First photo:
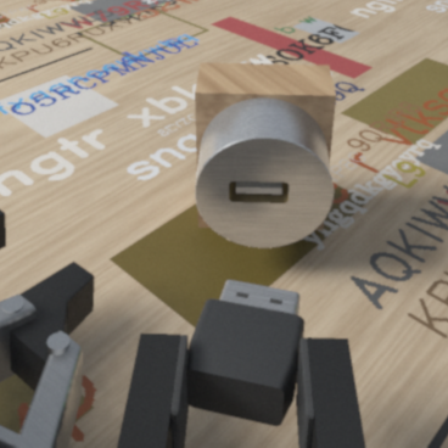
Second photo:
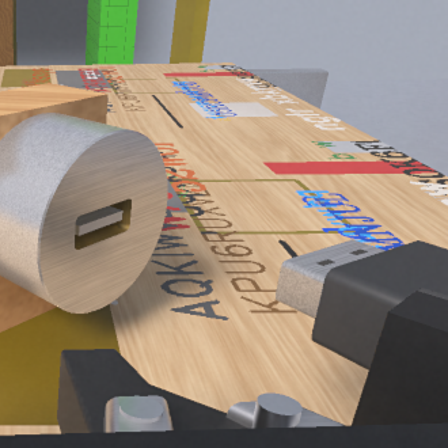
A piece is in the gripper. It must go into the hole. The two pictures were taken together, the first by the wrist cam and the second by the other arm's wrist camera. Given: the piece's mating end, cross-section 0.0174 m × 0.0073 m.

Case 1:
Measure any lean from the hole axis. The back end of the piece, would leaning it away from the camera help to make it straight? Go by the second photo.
Yes
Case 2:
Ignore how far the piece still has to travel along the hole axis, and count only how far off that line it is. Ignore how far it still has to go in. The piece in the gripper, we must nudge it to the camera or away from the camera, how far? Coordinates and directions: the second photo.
Away from the camera, 2.1 mm.
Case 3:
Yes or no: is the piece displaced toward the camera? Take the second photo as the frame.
Yes
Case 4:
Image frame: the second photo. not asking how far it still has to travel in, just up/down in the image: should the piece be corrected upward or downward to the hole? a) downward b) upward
a
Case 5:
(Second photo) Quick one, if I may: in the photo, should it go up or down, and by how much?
Down, 5.3 mm
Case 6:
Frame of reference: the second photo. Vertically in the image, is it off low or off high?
High
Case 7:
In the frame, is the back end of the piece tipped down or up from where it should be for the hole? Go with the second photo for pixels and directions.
down
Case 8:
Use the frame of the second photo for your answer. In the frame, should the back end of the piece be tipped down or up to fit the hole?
up
